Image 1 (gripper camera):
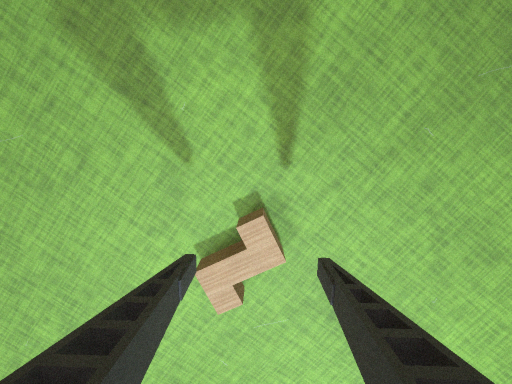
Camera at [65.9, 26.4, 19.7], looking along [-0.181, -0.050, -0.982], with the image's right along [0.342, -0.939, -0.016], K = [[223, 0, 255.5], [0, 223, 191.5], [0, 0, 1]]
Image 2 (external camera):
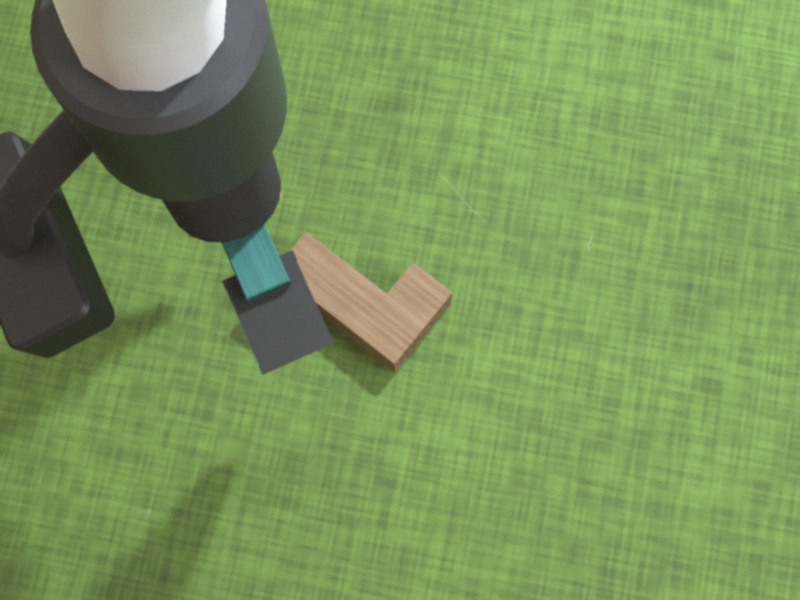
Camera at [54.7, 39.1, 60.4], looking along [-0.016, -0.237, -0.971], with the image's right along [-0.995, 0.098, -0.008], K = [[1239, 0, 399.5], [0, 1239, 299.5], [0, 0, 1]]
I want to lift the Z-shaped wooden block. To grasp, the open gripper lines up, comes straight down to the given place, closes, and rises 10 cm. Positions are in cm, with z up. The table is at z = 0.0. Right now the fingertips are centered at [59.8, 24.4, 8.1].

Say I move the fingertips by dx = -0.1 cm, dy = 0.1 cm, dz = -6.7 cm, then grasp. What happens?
It's held firmly, and lifts cleanly.
